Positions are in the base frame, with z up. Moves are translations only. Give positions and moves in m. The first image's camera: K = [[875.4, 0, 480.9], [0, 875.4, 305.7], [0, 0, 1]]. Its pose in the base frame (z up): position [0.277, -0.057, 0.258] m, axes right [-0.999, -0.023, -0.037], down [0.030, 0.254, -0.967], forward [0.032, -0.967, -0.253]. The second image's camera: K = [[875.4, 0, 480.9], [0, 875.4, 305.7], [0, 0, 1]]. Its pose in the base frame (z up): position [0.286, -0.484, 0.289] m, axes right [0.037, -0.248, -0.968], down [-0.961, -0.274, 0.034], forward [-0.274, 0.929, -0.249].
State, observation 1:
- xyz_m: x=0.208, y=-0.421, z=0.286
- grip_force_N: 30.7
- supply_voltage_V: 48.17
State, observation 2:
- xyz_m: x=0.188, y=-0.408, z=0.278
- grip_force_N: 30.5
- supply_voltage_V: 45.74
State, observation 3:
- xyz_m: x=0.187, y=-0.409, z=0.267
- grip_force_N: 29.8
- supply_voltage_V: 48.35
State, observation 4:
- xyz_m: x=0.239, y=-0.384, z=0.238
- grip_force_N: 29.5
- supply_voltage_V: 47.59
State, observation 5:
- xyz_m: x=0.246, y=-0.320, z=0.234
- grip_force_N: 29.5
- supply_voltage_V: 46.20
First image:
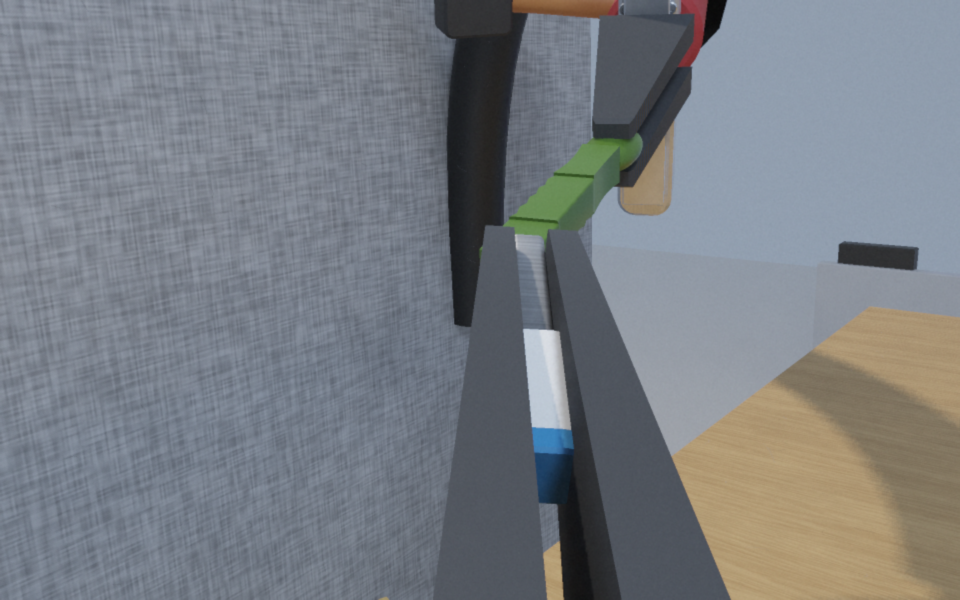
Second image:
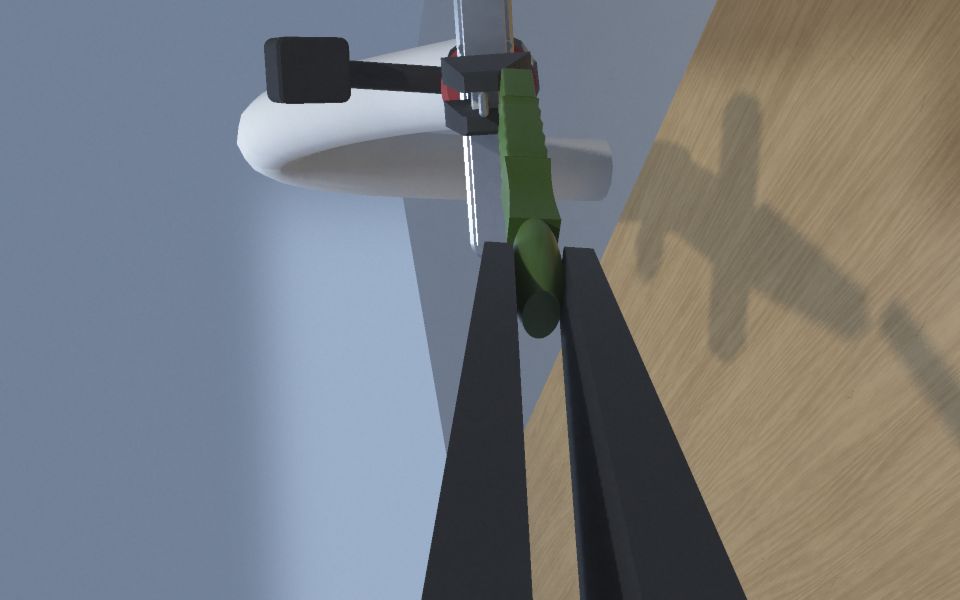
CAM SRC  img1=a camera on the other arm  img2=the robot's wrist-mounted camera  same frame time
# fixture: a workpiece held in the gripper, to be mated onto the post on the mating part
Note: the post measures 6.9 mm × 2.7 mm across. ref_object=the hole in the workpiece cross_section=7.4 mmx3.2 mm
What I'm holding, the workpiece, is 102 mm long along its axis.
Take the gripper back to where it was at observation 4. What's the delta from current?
x=-0.007, y=-0.064, z=0.004
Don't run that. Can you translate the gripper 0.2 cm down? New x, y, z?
x=0.246, y=-0.320, z=0.232
